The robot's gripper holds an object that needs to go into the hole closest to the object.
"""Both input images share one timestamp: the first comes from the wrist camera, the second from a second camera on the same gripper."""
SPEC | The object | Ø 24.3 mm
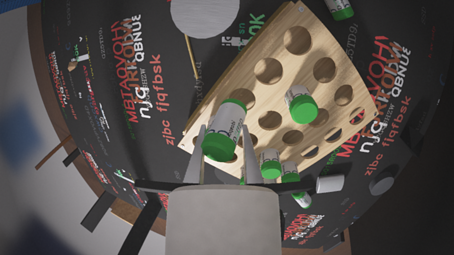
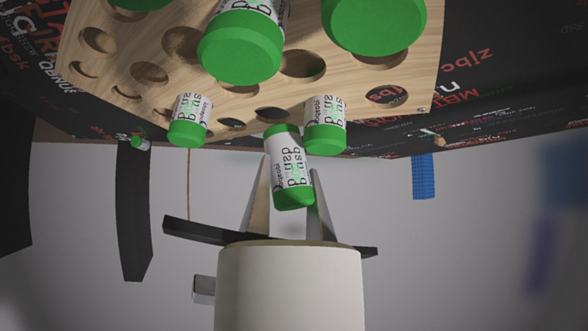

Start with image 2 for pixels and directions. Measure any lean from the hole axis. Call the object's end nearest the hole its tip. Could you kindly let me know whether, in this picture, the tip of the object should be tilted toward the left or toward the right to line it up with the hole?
The tip should be tilted toward the right.
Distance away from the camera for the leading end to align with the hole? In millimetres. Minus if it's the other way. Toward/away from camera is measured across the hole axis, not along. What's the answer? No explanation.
0
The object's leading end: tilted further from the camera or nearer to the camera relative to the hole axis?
Further
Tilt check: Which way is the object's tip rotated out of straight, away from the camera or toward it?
The tip is rotated 4.9° away from the camera.
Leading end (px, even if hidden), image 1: (234, 107)
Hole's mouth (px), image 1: (242, 100)
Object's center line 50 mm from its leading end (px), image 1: (215, 153)
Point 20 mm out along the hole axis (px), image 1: (241, 112)
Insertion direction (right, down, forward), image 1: [0.10, -0.63, 0.77]
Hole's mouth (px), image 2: (271, 115)
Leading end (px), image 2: (280, 130)
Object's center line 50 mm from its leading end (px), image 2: (295, 206)
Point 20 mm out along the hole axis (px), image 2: (268, 143)
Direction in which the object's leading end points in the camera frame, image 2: [-0.19, -0.93, 0.30]
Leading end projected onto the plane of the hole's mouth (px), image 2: (281, 116)
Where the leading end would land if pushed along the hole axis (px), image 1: (235, 102)
